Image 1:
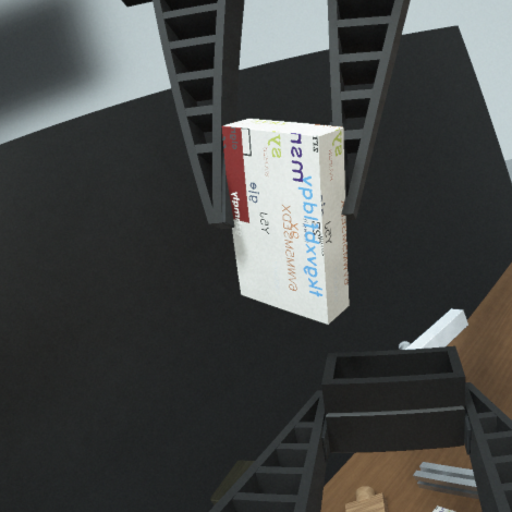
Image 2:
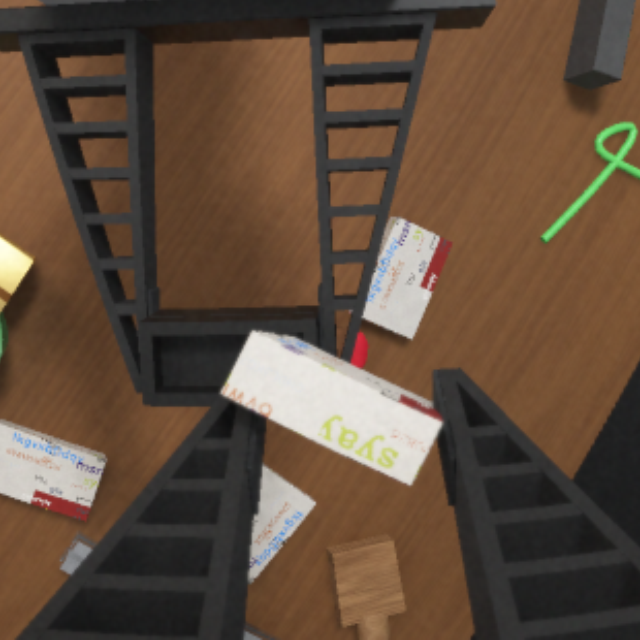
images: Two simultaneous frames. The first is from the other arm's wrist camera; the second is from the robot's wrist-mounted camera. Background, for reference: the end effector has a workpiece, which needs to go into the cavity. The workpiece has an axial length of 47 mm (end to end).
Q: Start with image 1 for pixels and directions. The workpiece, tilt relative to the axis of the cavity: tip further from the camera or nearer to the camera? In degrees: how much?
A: 11 degrees further
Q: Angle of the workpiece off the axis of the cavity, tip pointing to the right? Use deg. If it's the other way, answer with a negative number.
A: -2
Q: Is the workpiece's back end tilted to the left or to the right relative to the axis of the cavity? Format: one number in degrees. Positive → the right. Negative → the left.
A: 2
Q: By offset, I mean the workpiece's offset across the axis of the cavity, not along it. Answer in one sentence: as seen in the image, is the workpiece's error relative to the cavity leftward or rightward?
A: Its error is leftward.
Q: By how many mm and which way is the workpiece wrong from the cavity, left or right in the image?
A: 25.0 mm left
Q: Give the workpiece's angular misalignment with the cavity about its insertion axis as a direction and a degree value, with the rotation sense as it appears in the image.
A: clockwise 28 deg
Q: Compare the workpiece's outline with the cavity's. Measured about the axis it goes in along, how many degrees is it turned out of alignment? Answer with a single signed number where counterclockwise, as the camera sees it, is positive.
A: -28 degrees
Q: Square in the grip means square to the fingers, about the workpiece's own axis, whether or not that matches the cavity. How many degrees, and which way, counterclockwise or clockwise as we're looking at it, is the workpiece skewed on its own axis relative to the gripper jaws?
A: 29 degrees clockwise
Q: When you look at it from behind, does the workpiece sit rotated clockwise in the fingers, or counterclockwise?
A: clockwise
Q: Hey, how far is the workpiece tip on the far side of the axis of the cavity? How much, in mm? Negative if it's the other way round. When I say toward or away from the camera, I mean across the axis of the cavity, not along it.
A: 5.6
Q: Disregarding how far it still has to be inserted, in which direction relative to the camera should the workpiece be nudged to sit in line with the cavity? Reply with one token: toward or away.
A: toward
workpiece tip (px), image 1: x=293, y=300
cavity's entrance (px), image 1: x=392, y=365
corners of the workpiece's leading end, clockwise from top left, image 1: x=241, y=295, x=264, y=280, x=349, y=306, x=328, y=325
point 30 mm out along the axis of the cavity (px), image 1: x=386, y=260
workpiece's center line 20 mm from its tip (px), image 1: x=287, y=232
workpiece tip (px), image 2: x=352, y=394
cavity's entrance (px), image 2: x=228, y=364
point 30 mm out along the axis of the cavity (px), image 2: x=204, y=395
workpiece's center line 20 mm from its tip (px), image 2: x=344, y=399
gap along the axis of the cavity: 18.9 mm
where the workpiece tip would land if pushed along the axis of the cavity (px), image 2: x=353, y=374
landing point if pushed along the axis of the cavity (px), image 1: x=300, y=363
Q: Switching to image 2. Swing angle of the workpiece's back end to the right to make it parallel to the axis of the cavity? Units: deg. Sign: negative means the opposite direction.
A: 3
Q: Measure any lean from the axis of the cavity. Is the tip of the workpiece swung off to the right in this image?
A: Yes.
